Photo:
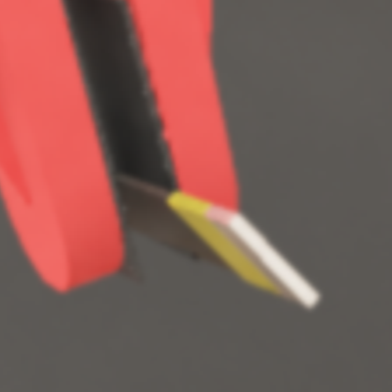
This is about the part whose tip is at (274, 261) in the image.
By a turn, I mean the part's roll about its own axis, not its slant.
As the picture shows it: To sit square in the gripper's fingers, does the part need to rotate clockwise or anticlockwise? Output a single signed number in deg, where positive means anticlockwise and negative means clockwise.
-29

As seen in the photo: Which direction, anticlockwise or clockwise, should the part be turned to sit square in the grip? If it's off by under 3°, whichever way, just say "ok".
clockwise
